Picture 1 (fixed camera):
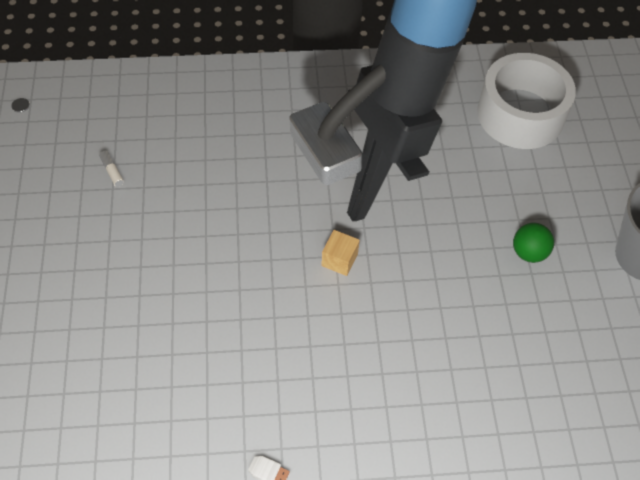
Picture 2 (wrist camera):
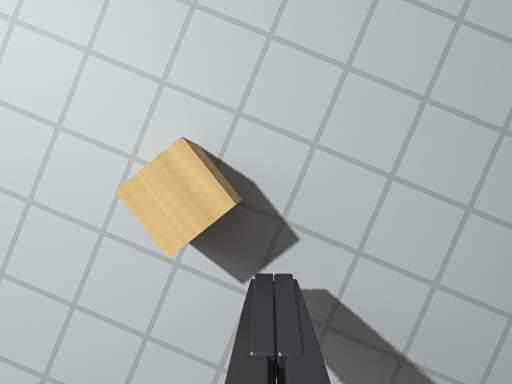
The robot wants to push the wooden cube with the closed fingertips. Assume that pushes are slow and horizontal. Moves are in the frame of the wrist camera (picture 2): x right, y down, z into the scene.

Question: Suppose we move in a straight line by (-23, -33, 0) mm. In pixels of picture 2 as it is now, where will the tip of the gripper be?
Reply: (207, 198)

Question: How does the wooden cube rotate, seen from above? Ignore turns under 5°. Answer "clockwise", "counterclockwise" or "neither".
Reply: counterclockwise

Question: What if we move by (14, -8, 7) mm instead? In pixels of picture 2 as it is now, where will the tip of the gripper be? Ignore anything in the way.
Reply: (310, 265)

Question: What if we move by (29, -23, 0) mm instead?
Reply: (355, 225)

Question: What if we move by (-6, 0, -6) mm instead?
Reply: (257, 297)

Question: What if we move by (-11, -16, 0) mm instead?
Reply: (242, 245)
